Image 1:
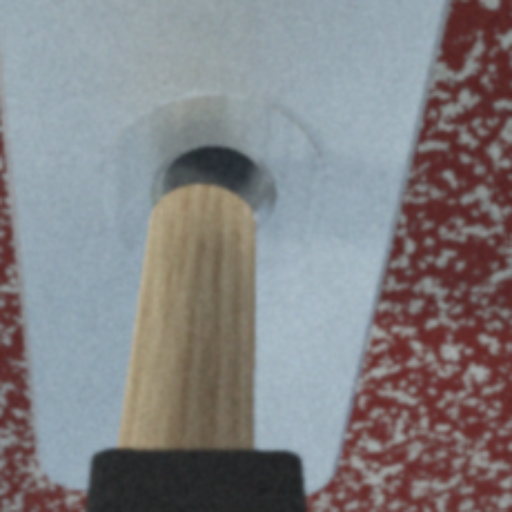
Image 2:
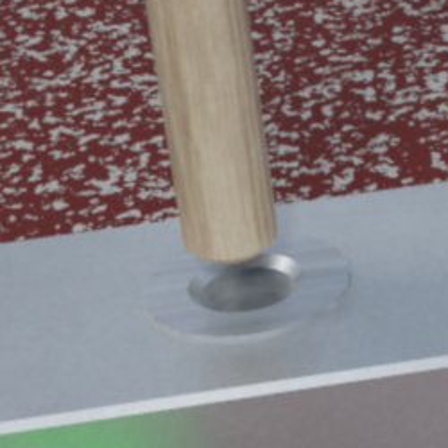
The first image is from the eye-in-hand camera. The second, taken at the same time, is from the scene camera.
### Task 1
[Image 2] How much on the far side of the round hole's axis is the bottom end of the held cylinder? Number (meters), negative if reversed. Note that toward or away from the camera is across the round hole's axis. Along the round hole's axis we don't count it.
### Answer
-0.0011
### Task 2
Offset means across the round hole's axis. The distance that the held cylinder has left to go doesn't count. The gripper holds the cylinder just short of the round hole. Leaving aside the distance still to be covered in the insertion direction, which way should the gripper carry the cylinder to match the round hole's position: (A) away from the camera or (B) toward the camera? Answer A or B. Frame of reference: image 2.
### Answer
A
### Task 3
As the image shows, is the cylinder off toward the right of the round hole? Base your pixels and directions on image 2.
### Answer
No
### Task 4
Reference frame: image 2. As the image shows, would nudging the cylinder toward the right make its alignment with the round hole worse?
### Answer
No
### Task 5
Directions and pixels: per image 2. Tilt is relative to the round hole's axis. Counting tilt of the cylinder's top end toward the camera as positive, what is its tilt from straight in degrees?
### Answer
2°
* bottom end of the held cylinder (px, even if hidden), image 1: [203, 220]
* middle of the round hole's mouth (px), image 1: [213, 196]
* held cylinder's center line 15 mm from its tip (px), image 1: [196, 317]
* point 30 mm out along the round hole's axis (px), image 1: [214, 397]
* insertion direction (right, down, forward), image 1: [-0.01, -0.68, 0.73]
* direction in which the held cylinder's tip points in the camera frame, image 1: [0.03, -0.68, 0.73]
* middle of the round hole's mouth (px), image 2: [246, 282]
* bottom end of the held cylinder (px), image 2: [232, 245]
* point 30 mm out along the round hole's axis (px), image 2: [212, 56]
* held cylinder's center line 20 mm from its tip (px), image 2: [210, 98]
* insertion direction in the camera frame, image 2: [0.05, 0.89, 0.45]
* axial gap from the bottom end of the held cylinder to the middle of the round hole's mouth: 0.0058 m
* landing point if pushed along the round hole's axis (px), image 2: [238, 288]
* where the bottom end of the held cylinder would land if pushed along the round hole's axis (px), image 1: [203, 188]
